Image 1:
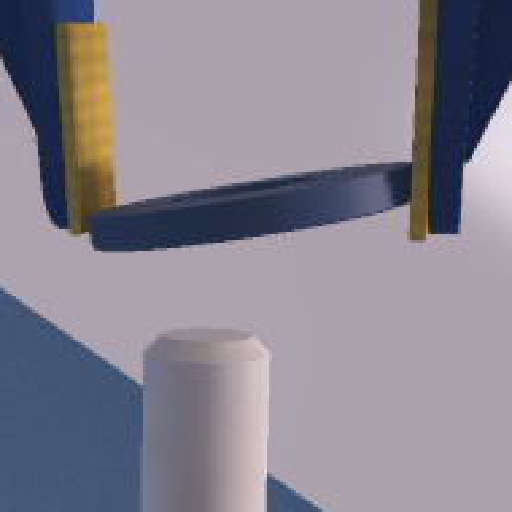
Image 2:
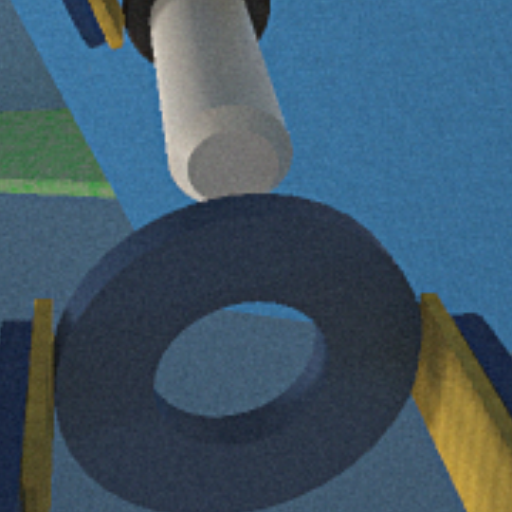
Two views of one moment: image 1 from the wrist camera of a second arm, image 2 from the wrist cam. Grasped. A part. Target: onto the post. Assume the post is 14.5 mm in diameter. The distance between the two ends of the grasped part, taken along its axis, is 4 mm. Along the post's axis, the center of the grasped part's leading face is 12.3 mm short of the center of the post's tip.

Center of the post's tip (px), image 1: (206, 334)
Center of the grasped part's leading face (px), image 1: (248, 222)
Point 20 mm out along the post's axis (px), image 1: (210, 156)
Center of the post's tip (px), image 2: (232, 167)
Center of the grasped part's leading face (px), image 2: (231, 348)
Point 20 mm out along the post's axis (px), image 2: (262, 294)
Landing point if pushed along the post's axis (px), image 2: (217, 270)
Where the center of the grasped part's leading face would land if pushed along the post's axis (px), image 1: (245, 318)
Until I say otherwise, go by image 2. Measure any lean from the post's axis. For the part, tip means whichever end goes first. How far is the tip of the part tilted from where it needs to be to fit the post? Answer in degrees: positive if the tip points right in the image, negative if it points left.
-9°
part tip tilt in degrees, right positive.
-9
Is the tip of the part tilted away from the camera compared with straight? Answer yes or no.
yes
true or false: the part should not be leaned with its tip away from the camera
true
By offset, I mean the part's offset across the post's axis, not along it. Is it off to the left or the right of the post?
left
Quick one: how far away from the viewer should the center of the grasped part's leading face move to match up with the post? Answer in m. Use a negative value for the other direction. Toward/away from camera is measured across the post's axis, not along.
-0.0148
